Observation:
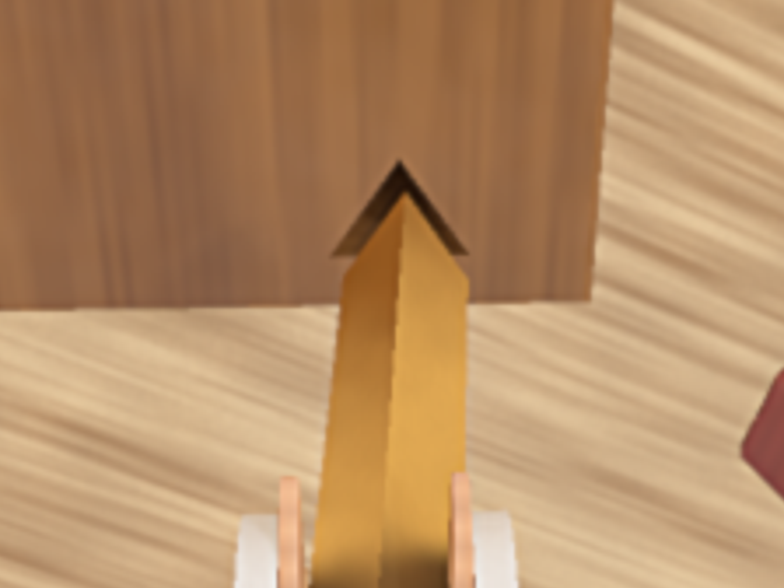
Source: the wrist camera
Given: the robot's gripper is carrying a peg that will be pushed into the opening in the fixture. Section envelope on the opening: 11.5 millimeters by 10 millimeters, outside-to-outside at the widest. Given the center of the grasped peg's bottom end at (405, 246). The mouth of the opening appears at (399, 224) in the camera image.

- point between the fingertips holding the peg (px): (375, 530)
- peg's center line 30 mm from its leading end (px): (384, 574)
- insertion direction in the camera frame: [-0.02, -0.54, 0.84]
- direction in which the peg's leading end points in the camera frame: [0.05, -0.55, 0.83]
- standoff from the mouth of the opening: 10.8 mm
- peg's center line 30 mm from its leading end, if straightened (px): (418, 572)
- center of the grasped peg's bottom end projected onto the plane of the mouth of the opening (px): (402, 158)

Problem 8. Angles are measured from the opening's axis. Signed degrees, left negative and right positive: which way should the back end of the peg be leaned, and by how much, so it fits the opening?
+4°

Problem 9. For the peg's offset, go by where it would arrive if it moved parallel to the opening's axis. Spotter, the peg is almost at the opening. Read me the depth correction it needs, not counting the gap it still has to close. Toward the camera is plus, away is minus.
-6.6 mm

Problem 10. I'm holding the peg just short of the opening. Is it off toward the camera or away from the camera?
It's off toward the camera.

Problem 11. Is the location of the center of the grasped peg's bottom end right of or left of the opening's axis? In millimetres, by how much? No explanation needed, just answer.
right, 0.4 mm

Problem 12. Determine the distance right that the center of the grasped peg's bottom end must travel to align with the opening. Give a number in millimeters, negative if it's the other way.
-0.4
